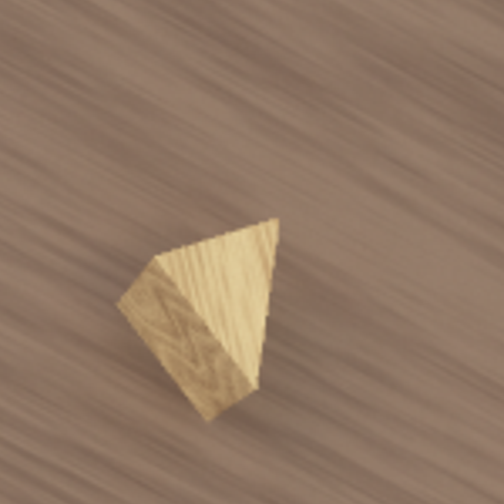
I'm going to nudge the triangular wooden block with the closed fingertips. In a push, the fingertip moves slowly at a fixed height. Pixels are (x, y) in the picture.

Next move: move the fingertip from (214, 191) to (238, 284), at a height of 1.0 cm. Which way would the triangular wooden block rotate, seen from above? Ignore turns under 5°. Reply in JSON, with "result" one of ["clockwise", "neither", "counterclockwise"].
{"result": "clockwise"}
